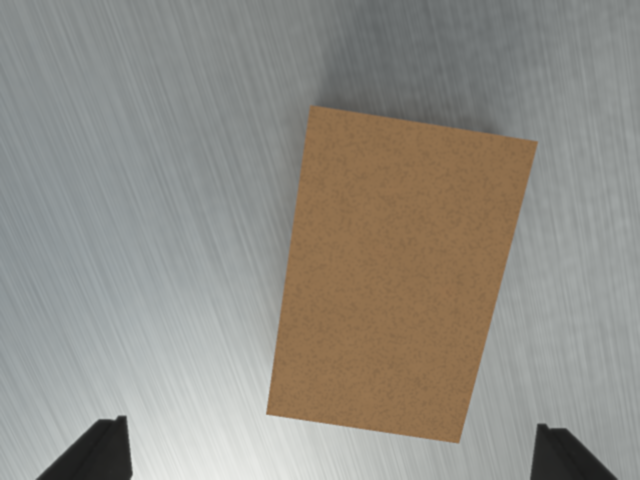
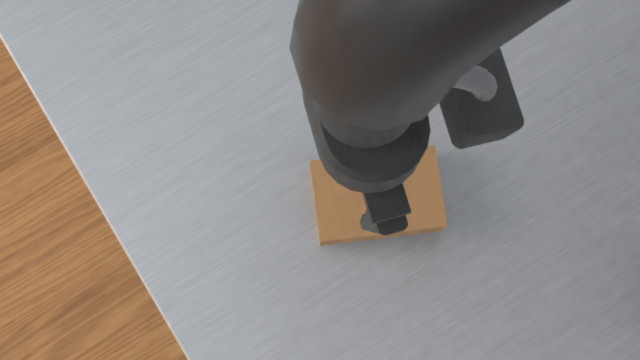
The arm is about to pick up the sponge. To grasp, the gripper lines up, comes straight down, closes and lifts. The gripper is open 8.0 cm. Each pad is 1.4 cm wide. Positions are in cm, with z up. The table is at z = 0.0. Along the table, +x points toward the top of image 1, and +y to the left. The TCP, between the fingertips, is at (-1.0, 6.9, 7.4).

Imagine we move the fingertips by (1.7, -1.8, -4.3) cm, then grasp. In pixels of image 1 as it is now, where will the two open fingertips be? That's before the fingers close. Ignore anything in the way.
(250, 291) and (543, 295)

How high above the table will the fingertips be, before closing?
3.1 cm

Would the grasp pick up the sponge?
No.
